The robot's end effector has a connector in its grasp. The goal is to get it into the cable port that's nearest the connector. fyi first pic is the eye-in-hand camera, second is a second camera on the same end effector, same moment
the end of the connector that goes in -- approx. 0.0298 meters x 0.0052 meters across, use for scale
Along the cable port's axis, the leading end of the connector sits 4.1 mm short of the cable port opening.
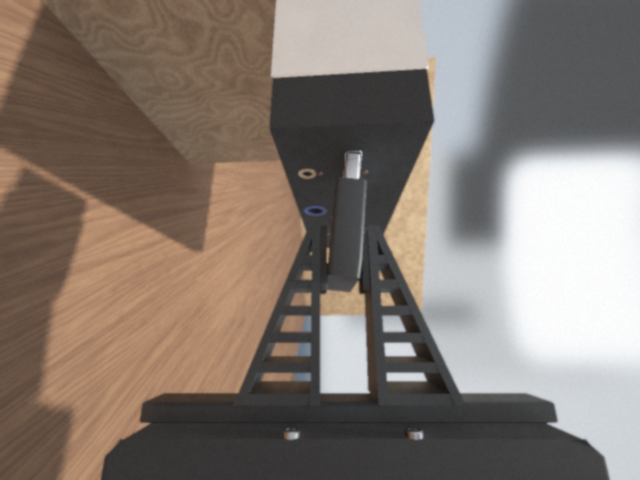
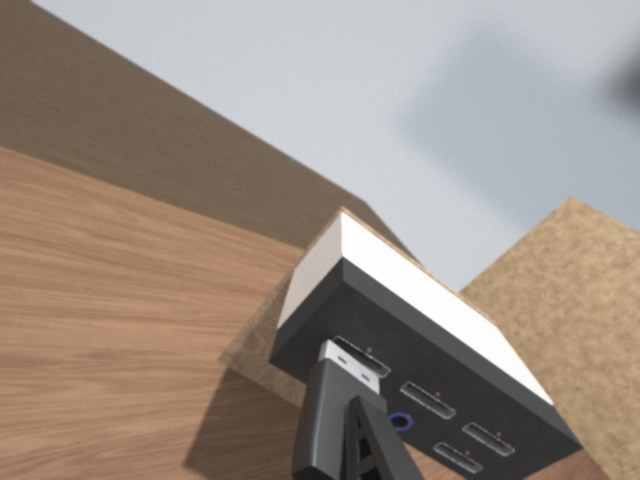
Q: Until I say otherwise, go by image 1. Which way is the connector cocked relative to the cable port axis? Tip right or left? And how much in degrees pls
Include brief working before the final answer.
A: Tip at (349, 175)
30 mm back along its center line: (344, 241)
If it were straight, that would be at (351, 243)
The difference has a component of 7.5 px left
At about 2.59 px/mm, that's 7.5 / 2.59 = 2.9 mm
Its rear end leans asin(2.9 / 30) = 6° that way, so its tip points right
Answer: Right, 6 degrees
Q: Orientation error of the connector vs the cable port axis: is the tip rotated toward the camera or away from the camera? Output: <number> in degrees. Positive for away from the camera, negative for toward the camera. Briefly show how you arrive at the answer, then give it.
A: Tip at (349, 175)
30 mm back along its center line: (344, 241)
If it were straight, that would be at (351, 243)
The difference has a component of 0.9 px toward the camera
At about 0.76 px/mm, that's 0.9 / 0.76 = 1.2 mm
Its rear end leans asin(1.2 / 30) = 2° that way, so its tip points away from the camera
Answer: 2
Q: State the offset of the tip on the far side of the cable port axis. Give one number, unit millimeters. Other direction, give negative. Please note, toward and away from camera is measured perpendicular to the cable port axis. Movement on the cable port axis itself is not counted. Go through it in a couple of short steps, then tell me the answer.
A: Image 1: tip at (349, 175), cable port at (352, 172)
Image 2: tip at (350, 361), cable port at (360, 357)
Let g be the gap along the axis, d the offset away from image 1's camera, and s the offset to the right in image 1
s ≈ -1.2 mm
In image 1 it looks 1.1 mm out along the axis: 0.86 g + 0.51 d = 1.1
In image 2 it looks -4.4 mm across the axis (right is positive): 0.76 d + 0.65 s = -4.4
Solving: g = 4.1 mm, d = -4.8 mm
Answer: -4.8
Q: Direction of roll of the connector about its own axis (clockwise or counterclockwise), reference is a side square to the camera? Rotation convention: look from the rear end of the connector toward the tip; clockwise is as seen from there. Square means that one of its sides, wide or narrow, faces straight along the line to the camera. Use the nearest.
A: Clockwise
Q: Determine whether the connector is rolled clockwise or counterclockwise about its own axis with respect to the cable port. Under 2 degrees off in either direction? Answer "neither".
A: Clockwise
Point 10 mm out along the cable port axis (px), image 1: (353, 192)
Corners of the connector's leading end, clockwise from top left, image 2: (320, 345), (328, 338), (379, 377), (370, 382)
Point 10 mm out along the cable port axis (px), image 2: (361, 376)
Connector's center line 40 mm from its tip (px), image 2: (342, 468)
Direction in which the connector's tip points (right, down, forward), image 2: [0.15, -0.44, 0.89]
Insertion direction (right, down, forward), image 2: [0.07, -0.39, 0.92]
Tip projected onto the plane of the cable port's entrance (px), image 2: (350, 354)
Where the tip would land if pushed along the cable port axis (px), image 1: (349, 166)
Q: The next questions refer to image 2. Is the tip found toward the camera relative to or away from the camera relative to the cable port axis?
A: Toward
